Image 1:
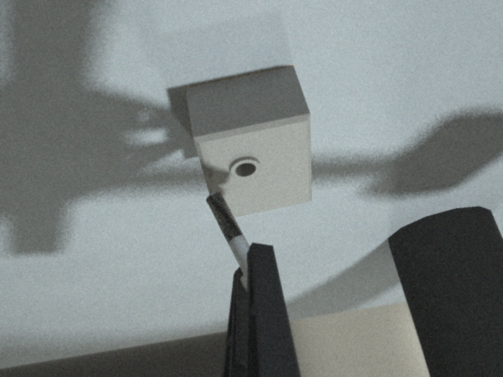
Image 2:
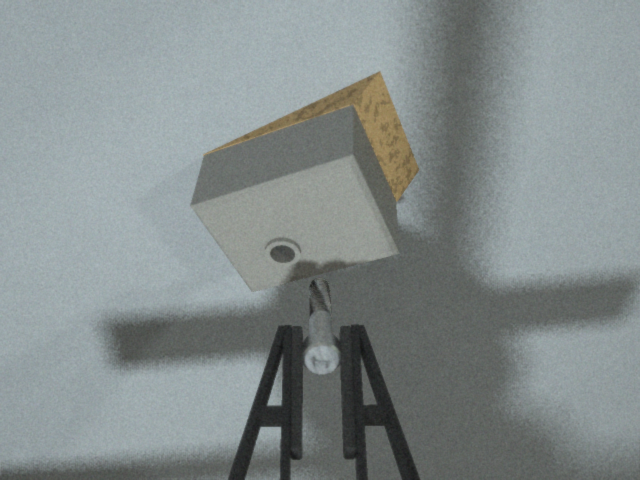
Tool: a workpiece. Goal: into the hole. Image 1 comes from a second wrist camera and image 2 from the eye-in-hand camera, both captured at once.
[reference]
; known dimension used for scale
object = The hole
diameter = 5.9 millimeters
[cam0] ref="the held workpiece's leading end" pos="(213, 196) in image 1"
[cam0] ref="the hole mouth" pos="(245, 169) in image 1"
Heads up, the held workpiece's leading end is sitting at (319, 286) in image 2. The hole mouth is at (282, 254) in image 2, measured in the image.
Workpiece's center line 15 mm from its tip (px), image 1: (236, 240)
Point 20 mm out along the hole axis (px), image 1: (259, 229)
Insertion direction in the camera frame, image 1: [-0.17, -0.78, 0.60]
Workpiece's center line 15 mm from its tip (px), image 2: (320, 320)
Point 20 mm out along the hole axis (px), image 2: (275, 320)
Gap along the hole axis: 2.9 mm
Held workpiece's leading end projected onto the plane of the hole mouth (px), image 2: (320, 277)
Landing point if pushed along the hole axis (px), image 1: (212, 188)

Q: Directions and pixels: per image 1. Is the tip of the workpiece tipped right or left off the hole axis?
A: Left

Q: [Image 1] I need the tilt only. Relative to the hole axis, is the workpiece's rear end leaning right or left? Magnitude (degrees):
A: 16 degrees right

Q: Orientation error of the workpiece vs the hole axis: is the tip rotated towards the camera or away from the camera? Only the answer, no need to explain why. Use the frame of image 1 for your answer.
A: Towards

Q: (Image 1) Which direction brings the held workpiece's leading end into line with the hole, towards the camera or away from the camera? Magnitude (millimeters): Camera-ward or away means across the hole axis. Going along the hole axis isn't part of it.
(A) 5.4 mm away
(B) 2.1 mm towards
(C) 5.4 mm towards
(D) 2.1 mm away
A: C

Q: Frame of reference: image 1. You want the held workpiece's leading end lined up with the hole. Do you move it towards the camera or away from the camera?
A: Towards

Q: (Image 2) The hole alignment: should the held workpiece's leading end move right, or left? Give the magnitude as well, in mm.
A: 9.4 mm left

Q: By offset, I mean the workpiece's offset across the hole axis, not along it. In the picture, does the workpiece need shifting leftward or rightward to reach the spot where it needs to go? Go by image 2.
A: It needs shifting leftward.
